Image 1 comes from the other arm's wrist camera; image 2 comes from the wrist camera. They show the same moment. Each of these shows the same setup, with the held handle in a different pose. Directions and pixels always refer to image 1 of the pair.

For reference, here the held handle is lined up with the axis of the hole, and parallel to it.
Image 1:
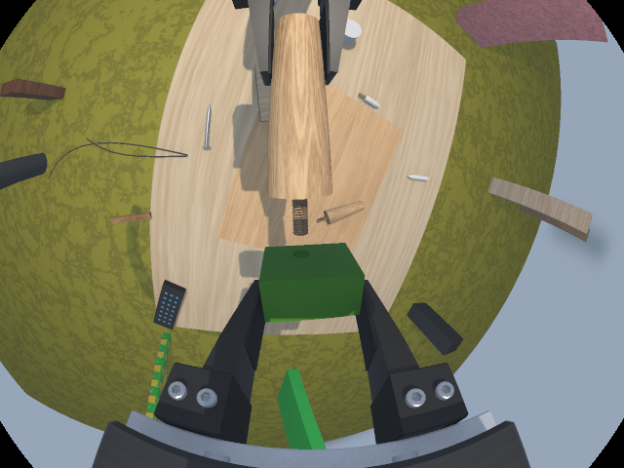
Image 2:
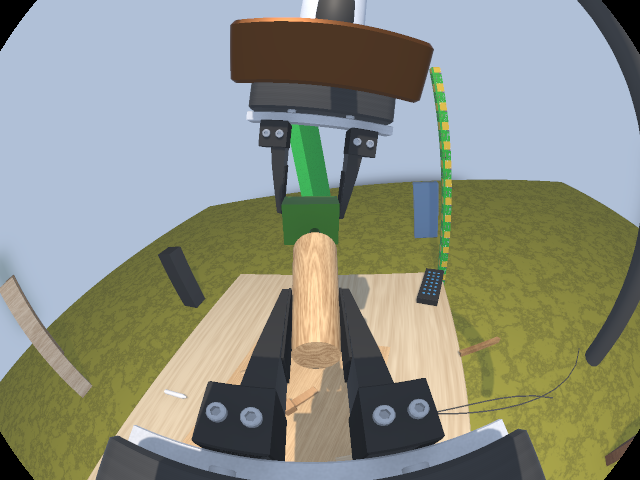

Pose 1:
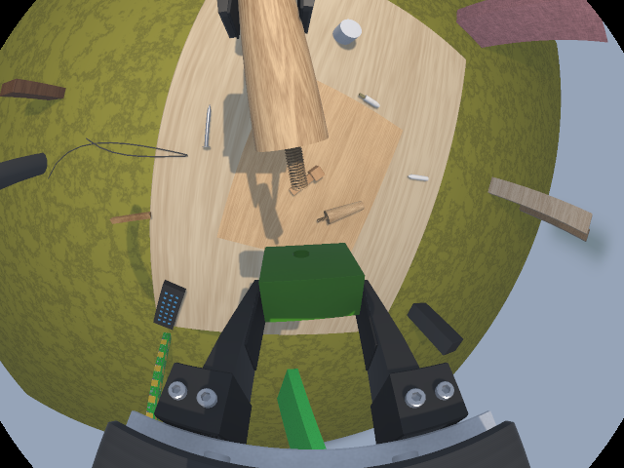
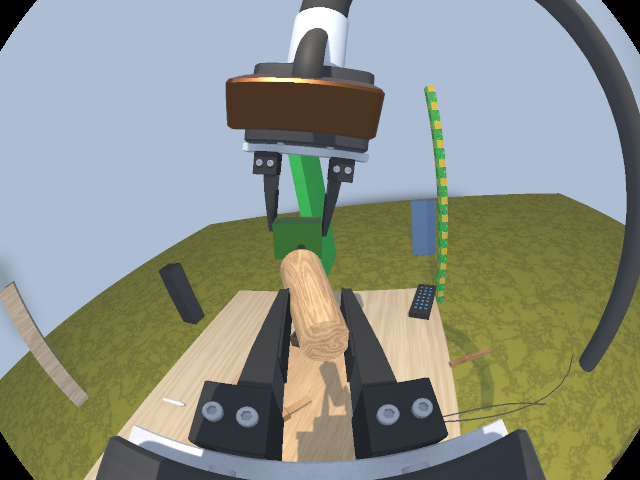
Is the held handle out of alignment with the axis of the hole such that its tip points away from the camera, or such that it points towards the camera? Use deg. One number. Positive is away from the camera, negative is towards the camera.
10.2
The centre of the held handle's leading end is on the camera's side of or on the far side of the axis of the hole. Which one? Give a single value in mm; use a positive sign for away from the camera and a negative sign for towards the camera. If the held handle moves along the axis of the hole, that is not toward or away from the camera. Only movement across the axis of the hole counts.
-4
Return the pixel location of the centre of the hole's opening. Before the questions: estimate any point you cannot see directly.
x=301, y=253
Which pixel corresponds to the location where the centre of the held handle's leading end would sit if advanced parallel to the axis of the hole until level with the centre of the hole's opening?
x=301, y=257

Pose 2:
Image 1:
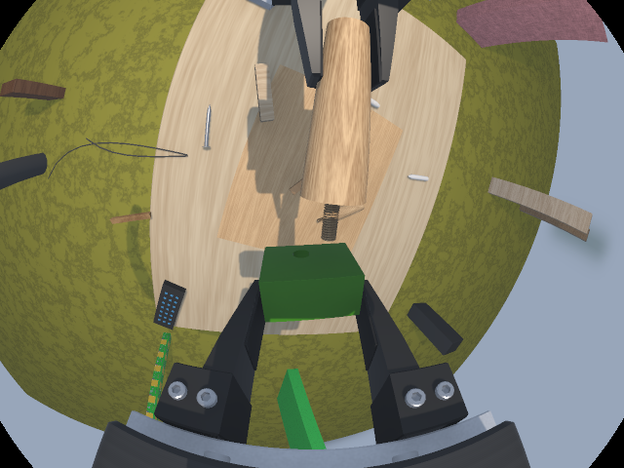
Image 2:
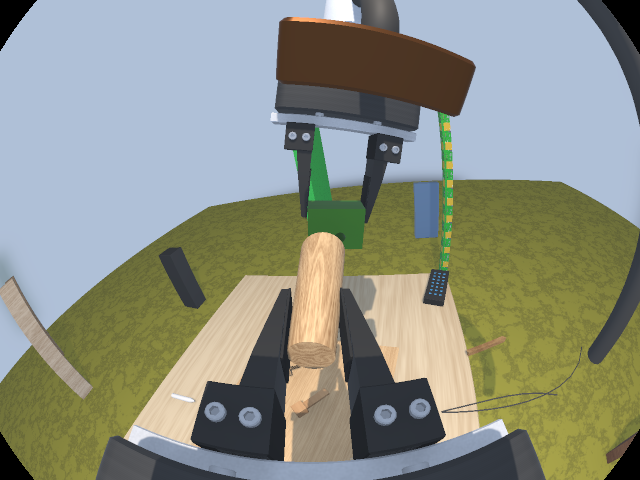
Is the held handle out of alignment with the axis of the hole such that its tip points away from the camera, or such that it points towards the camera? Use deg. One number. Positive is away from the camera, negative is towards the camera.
-0.9
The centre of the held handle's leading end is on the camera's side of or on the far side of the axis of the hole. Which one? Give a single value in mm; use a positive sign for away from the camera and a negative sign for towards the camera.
-2
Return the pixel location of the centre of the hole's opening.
x=301, y=253
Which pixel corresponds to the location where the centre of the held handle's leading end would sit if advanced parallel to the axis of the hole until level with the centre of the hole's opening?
x=327, y=255

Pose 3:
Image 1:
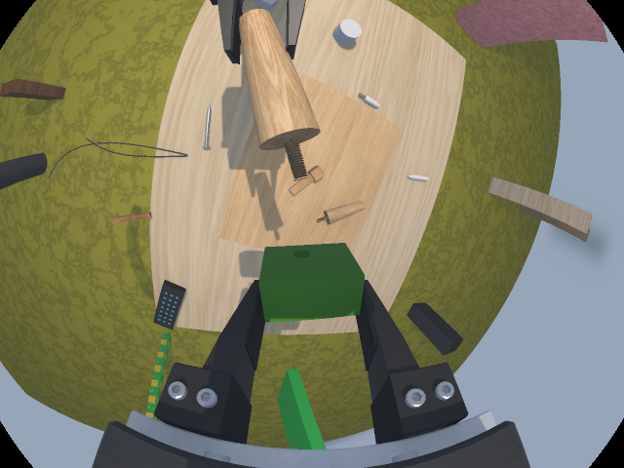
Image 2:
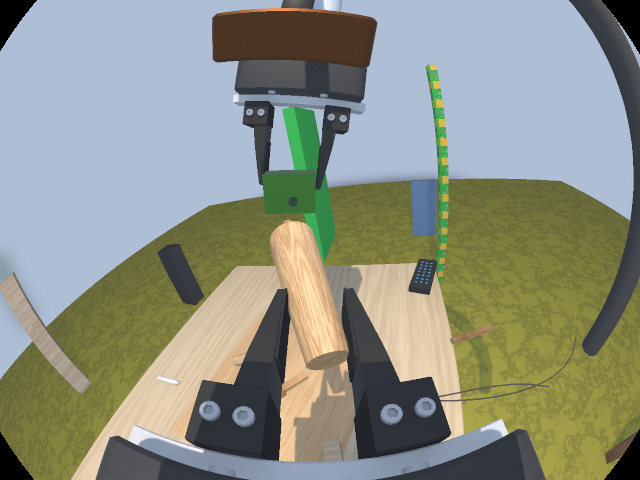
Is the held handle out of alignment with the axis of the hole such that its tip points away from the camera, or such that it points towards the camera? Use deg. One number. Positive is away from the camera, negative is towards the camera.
-11.0
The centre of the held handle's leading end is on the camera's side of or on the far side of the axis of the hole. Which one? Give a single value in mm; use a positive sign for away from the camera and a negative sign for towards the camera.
4
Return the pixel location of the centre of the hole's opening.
x=301, y=253
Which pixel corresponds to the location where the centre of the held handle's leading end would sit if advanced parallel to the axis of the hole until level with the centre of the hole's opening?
x=303, y=249

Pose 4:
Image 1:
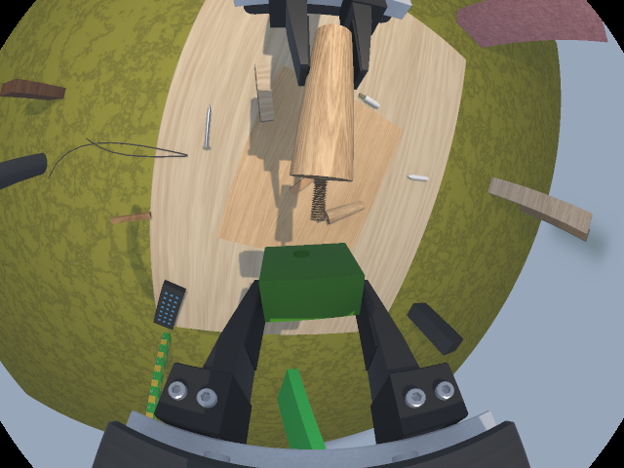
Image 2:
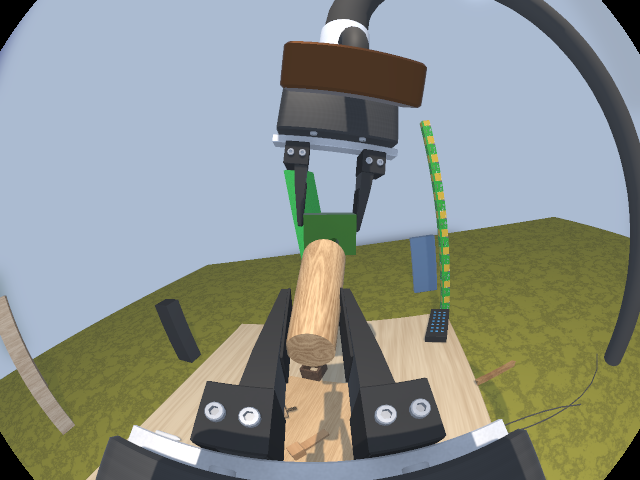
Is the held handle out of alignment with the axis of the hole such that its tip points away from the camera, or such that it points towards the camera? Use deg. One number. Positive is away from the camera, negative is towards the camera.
-10.2
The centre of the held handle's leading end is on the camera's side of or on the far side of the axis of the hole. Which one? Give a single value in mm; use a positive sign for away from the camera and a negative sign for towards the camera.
1
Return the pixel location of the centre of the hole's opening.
x=301, y=253
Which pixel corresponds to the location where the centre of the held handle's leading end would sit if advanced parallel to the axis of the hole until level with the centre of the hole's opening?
x=317, y=252

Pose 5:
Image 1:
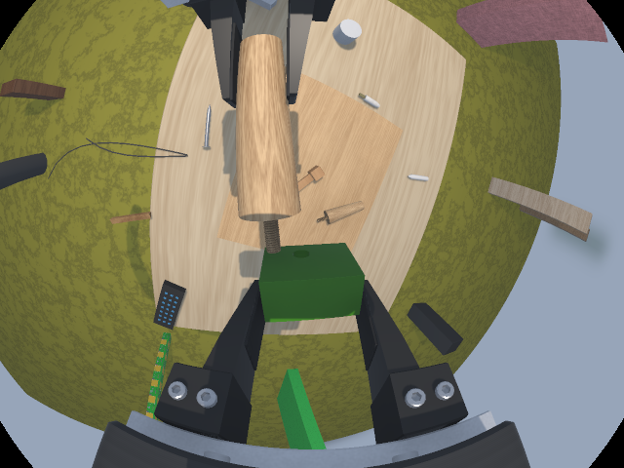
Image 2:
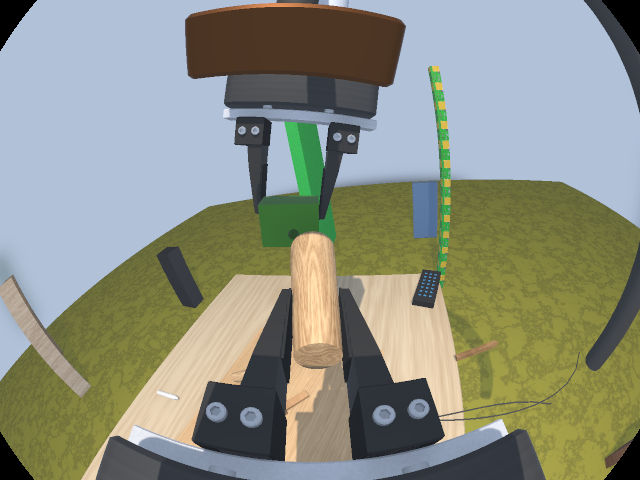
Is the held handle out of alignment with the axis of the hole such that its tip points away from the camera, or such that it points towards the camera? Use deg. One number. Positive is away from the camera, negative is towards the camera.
-1.2
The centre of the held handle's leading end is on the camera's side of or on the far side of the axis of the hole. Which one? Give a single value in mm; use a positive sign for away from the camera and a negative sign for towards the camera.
2
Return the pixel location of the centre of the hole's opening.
x=301, y=253
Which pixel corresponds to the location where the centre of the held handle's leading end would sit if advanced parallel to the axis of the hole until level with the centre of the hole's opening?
x=274, y=253
